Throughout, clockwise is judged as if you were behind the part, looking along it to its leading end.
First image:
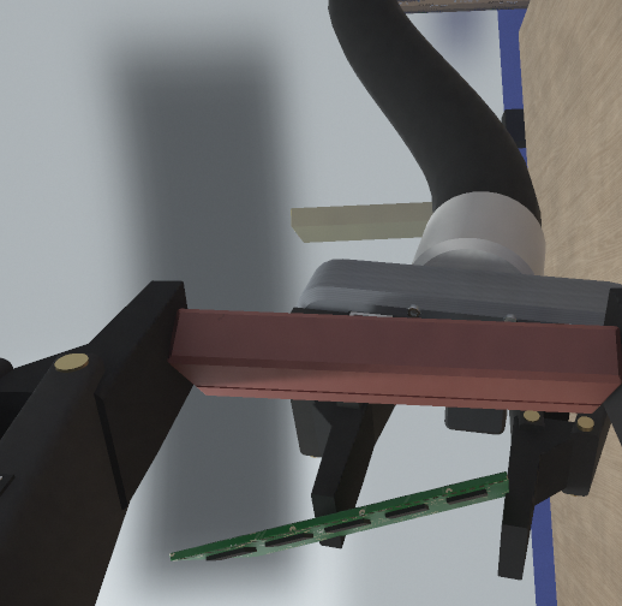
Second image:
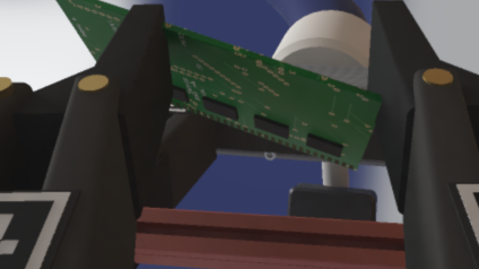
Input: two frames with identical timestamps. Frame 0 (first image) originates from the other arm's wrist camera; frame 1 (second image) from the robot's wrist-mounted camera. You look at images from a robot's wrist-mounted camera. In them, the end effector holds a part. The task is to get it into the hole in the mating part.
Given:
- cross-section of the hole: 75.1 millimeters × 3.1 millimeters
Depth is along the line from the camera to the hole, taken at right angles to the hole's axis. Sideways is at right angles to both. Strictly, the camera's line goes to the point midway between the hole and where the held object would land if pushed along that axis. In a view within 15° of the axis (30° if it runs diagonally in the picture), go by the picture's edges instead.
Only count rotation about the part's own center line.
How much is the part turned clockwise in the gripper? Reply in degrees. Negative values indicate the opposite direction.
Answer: 21
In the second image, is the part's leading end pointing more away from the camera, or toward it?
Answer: Away
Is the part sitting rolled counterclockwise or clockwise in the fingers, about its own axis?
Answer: Clockwise
